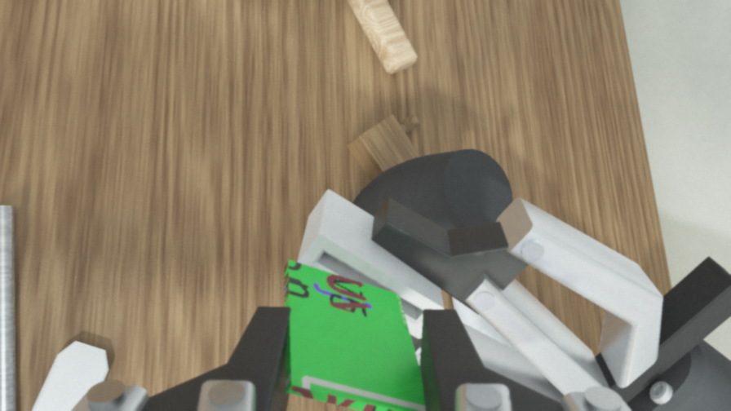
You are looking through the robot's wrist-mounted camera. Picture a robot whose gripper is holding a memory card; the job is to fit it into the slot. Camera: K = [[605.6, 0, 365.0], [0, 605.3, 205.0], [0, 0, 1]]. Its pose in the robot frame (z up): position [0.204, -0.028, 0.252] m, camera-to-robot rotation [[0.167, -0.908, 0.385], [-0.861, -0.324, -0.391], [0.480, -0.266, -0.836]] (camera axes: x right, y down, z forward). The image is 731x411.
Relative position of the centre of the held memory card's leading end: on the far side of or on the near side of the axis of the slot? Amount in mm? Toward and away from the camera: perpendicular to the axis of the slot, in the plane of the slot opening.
Near side, 3.3 mm
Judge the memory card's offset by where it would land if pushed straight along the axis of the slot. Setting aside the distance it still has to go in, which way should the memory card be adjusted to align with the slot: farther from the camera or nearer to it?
Farther
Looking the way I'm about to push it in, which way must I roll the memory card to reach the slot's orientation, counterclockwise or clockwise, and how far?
Clockwise, 8°.
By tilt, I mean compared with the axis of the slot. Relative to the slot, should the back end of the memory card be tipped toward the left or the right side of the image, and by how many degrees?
Toward the left side, 9 degrees
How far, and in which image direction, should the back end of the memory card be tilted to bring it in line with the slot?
9° to the left
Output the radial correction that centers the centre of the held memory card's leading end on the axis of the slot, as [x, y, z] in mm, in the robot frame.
[-1.6, -6.4, 0.6]
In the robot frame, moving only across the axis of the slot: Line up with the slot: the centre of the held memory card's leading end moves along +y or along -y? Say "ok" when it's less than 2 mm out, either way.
-y
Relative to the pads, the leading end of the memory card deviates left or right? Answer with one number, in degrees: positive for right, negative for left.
-7
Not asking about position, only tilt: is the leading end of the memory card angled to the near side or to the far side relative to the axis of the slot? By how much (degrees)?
Near side, 6 deg
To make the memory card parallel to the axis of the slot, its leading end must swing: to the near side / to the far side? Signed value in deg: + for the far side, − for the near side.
6
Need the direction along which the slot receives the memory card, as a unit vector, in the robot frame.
[0.72, -0.25, -0.65]
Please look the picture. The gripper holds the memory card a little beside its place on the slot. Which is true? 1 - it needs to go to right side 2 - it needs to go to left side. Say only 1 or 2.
1
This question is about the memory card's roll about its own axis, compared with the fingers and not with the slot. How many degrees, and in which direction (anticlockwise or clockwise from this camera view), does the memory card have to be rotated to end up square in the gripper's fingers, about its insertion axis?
25°, anticlockwise
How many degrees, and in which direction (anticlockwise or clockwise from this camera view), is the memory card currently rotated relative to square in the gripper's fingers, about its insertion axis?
25°, clockwise
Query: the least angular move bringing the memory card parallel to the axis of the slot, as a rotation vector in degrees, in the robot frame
[-7, 2, -8]
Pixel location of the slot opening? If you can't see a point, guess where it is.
(371, 288)
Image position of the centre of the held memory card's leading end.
(343, 280)
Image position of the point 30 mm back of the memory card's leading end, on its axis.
(361, 396)
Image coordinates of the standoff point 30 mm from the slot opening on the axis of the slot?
(369, 387)
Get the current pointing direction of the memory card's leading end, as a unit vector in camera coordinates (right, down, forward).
[-0.12, -0.49, 0.86]
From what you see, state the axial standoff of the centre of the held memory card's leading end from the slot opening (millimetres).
3.2 mm
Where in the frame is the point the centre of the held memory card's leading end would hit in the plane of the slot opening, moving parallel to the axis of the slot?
(344, 272)
